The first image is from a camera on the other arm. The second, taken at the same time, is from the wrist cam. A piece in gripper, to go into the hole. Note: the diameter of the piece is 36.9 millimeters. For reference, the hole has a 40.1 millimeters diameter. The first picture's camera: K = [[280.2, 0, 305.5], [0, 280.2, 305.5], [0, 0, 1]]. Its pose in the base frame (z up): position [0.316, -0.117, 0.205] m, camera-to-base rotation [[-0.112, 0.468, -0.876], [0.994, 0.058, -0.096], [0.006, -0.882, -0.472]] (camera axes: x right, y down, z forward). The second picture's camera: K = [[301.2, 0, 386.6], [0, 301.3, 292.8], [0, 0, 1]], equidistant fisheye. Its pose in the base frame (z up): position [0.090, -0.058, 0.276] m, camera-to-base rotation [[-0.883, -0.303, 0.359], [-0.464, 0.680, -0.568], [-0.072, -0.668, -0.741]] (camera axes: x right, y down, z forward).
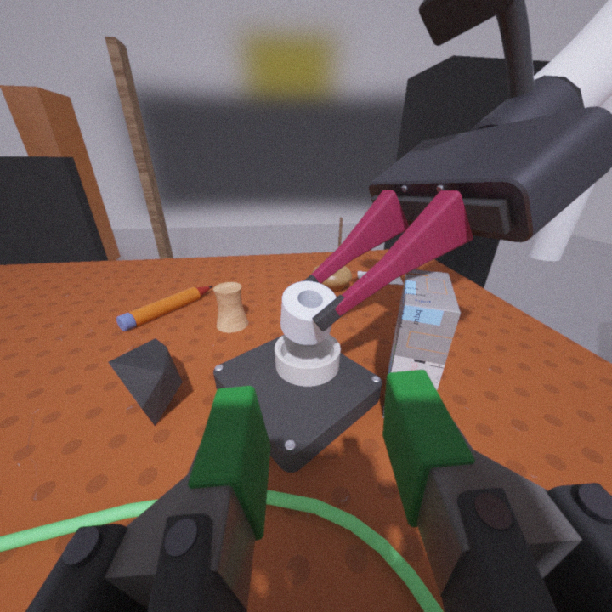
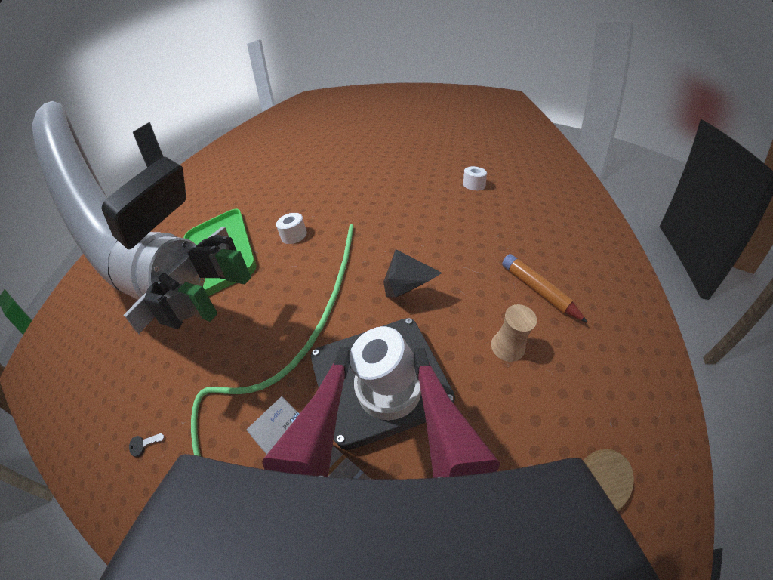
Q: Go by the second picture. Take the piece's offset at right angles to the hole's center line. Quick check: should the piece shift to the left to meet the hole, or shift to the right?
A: It should shift to the left.

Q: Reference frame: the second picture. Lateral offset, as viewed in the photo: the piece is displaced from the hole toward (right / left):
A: Right

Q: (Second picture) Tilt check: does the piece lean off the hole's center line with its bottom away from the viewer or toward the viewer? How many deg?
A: toward, 3°

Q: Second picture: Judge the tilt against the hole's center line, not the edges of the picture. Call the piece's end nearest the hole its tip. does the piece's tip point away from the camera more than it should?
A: no

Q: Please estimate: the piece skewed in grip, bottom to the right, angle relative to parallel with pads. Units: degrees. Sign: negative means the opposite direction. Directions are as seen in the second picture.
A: +24

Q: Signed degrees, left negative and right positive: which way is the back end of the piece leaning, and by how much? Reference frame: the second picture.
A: -19°

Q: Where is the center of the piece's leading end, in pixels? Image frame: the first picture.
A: (305, 324)

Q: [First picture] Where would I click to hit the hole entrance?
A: (307, 346)

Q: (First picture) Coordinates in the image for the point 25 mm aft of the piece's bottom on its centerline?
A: (310, 300)

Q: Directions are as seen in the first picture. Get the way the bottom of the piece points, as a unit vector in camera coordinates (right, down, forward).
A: [-0.11, 0.69, 0.72]

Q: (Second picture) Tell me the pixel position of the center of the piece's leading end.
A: (391, 370)

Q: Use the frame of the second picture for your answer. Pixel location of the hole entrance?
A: (387, 381)

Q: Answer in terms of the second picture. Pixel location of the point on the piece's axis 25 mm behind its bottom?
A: (375, 352)

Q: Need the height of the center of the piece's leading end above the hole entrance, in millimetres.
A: 17 mm

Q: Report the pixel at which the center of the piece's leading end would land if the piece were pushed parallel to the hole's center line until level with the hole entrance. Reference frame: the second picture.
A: (392, 381)

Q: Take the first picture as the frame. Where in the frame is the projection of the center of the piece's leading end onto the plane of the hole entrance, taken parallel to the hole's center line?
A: (305, 343)

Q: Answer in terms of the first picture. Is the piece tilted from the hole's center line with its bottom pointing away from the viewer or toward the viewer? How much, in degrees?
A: away, 18°

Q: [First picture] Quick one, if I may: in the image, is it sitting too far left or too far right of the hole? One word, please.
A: left
